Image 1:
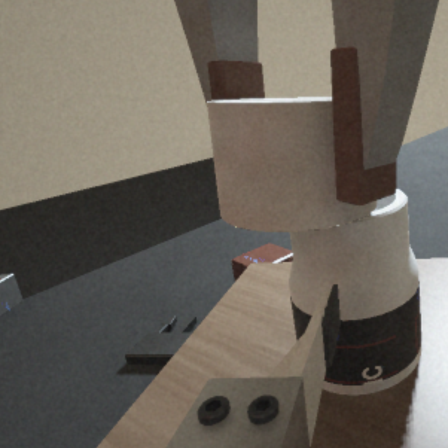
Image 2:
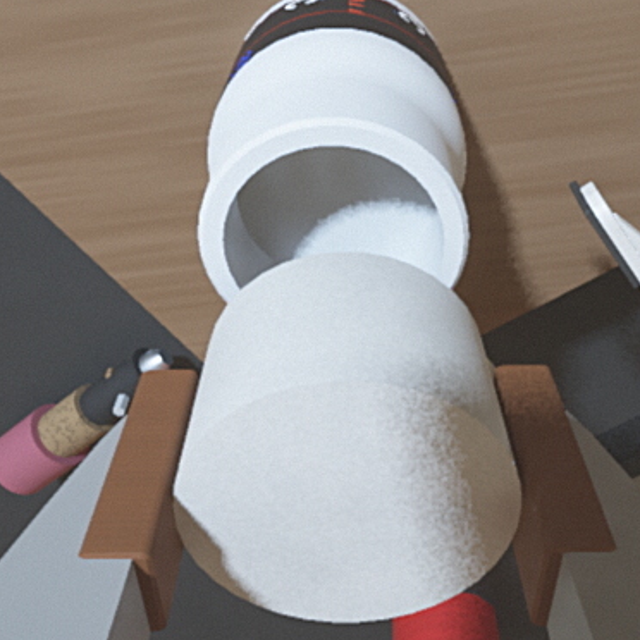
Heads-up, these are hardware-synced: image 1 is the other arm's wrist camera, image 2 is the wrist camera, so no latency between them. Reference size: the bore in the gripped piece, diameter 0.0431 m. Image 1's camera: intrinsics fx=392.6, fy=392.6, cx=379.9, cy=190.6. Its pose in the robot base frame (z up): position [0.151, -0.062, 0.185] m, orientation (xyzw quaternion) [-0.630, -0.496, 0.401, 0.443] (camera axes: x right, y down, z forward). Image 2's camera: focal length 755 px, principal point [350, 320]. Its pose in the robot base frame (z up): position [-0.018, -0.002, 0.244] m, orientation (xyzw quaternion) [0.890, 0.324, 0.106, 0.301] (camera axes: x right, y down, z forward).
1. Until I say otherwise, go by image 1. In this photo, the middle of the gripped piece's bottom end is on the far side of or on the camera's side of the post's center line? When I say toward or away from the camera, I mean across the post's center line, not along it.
camera's side
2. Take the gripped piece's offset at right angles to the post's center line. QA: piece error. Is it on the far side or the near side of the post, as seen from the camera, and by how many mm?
Near side, 15.5 mm
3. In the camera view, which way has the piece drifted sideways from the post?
To the left
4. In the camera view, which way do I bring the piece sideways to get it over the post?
To the right
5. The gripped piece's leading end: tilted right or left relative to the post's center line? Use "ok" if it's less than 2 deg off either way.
left
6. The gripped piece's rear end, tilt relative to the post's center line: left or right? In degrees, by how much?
right, 3.3 deg
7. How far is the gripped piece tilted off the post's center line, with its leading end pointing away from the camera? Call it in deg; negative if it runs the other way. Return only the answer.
-1.5
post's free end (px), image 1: [347, 199]
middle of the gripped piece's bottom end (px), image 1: [301, 205]
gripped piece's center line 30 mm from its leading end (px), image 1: [295, 105]
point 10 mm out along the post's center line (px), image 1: [344, 171]
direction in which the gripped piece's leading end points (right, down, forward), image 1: [0.01, 0.97, 0.25]
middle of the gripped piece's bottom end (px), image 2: [346, 371]
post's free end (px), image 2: [333, 248]
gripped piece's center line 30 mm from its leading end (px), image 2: [347, 507]
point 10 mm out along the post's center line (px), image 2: [331, 285]
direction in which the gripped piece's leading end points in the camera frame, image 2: [-0.01, -0.56, 0.83]
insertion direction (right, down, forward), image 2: [0.01, -0.61, 0.80]
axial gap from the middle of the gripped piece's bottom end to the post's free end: 4.5 mm
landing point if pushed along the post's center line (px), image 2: [346, 354]
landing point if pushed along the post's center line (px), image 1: [303, 219]
